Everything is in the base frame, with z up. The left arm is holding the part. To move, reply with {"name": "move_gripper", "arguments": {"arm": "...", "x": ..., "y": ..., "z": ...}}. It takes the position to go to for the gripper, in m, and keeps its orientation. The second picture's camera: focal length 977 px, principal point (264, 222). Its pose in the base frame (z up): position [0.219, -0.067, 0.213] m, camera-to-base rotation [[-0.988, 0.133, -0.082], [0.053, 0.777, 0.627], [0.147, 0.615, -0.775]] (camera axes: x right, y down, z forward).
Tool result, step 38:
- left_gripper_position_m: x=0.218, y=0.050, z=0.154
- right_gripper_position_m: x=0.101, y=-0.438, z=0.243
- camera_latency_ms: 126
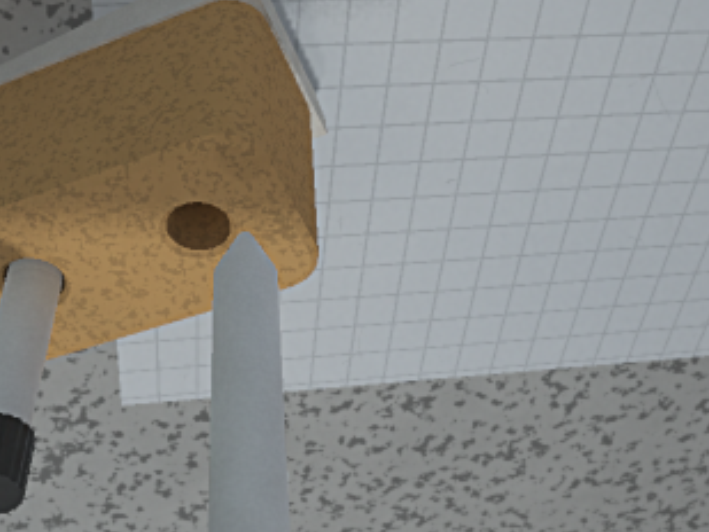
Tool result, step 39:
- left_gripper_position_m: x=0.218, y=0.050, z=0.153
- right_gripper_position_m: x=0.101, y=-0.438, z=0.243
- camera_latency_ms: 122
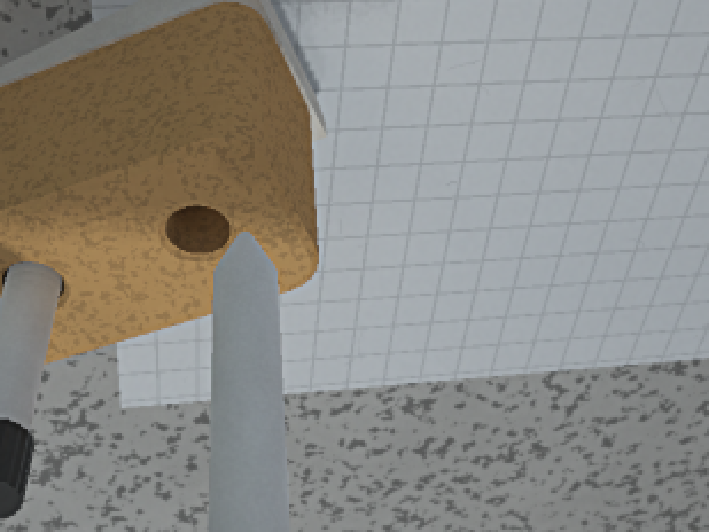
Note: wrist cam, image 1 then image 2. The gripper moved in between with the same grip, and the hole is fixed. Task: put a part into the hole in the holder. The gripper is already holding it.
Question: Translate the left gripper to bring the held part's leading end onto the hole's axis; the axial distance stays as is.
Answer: {"name": "move_gripper", "arguments": {"arm": "left", "x": 0.228, "y": 0.058, "z": 0.151}}
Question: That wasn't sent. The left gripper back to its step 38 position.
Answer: {"name": "move_gripper", "arguments": {"arm": "left", "x": 0.218, "y": 0.050, "z": 0.154}}
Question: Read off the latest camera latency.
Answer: 122 ms
